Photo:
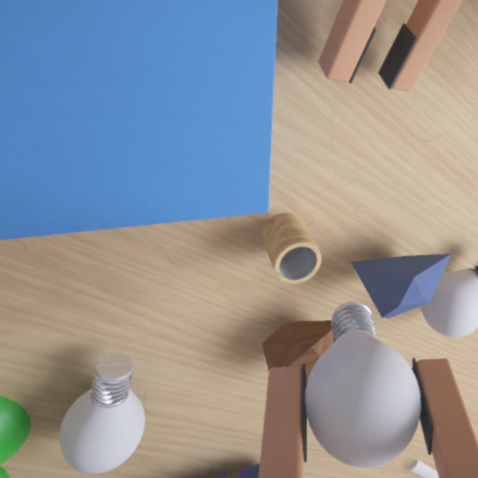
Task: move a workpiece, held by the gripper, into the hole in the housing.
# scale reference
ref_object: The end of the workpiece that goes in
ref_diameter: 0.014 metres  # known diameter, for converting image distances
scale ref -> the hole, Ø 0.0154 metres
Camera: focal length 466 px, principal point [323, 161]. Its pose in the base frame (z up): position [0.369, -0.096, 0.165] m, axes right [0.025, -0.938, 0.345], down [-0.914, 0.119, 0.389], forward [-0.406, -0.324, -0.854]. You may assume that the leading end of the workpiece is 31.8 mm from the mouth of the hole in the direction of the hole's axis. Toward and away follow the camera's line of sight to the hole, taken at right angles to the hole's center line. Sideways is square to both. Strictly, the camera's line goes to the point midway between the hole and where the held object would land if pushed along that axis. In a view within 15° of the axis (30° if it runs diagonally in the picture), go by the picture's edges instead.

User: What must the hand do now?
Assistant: Swing the workpiece's rear end 16° right and 9° away from the camera, pivoting on its leading end. Shift the workpiece 7.4 mm left and 5.1 mm toward the camera. Then push it straight in.

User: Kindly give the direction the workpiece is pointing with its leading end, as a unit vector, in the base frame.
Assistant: [-0.02, -0.32, -0.95]

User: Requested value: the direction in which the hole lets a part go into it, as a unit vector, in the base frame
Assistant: [0.00, 0.00, -1.00]

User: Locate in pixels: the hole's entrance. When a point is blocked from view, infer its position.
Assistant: [298, 263]

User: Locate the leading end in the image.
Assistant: [351, 317]

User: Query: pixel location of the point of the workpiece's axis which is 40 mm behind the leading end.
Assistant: [365, 425]

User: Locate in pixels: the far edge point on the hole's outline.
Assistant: [306, 276]

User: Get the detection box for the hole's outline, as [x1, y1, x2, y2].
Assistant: [279, 246, 317, 280]

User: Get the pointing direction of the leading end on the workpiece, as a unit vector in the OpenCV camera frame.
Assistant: [-0.03, -0.39, 0.92]

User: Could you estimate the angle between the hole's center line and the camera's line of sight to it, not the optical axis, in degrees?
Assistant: 40°

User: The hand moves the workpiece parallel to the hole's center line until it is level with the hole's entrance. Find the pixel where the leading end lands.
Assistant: [319, 262]
